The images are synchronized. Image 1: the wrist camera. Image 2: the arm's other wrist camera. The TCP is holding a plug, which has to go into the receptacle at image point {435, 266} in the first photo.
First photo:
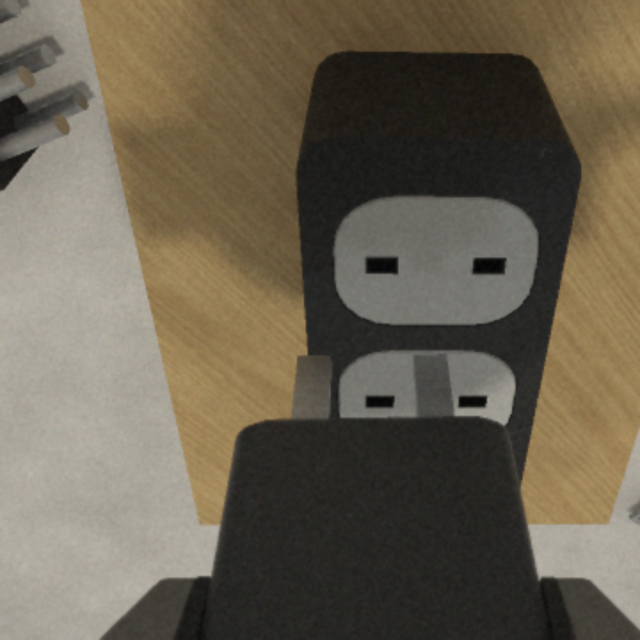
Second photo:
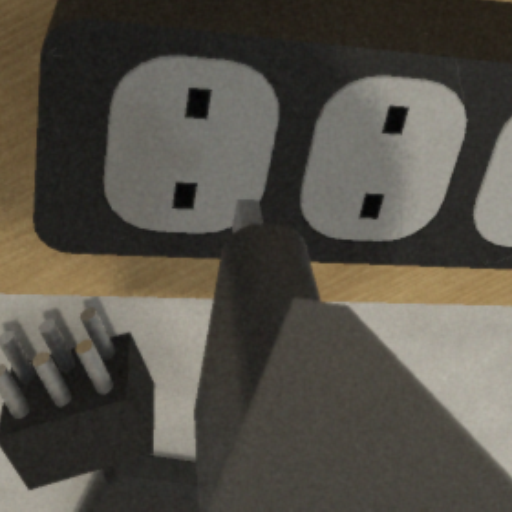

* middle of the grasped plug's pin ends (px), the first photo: (372, 360)
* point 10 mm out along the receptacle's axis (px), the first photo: (438, 298)
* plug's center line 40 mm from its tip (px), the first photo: (375, 561)
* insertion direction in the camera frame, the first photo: [-0.02, -0.56, 0.83]
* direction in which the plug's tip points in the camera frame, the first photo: [-0.04, -0.56, 0.82]
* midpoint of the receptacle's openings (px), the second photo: (191, 151)
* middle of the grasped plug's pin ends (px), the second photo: (236, 259)
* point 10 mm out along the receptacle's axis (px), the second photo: (193, 179)
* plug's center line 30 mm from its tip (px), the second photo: (254, 385)
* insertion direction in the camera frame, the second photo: [-0.16, -0.45, 0.88]
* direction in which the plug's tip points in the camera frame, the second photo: [-0.17, -0.43, 0.89]
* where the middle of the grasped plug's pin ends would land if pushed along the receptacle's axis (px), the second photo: (229, 205)
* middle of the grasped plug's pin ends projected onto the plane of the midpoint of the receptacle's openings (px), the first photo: (373, 301)
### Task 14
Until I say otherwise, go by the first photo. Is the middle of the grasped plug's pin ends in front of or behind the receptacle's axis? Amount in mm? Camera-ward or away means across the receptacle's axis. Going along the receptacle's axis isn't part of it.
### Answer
behind, 9 mm
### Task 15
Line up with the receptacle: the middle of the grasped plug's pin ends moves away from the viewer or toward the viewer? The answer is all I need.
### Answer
toward
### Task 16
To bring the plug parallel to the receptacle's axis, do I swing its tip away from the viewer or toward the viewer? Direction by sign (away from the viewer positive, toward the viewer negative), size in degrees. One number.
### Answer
0
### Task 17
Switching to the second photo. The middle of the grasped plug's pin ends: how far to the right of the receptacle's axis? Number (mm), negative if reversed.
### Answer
7
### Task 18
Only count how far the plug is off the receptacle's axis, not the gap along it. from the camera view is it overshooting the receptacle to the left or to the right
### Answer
to the right
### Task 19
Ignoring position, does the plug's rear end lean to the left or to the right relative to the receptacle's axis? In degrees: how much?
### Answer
0°
